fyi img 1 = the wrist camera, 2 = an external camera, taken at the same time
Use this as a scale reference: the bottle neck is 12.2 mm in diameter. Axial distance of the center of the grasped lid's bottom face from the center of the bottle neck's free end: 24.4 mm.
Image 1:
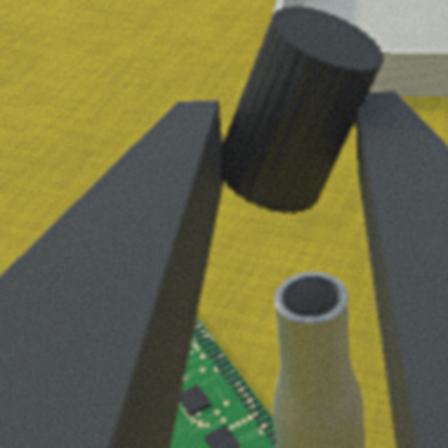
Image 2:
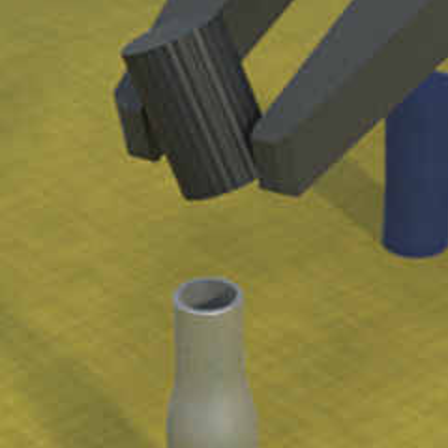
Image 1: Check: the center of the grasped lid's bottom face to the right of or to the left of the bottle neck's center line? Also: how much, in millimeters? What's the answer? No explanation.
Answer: 5.4 mm left
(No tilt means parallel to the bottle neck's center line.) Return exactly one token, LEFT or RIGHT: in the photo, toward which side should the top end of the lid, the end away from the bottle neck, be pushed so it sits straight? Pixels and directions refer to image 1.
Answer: LEFT
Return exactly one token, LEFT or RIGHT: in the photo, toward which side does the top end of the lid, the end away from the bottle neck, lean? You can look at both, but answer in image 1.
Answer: RIGHT
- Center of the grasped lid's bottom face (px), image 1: x=268, y=177
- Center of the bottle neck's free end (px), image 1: x=311, y=296
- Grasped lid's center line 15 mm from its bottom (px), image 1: x=302, y=97
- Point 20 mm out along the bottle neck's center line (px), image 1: x=305, y=200
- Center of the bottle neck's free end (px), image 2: x=207, y=294
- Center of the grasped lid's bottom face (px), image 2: x=231, y=176
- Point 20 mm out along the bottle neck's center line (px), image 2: x=204, y=191
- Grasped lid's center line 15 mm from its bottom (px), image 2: x=195, y=91
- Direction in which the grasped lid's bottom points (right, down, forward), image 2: [0.40, 0.83, 0.38]
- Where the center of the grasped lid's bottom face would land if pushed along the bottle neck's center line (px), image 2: x=233, y=303
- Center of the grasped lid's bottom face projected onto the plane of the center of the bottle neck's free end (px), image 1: x=278, y=295
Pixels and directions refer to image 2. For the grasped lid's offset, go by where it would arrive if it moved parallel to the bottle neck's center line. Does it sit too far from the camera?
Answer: No.
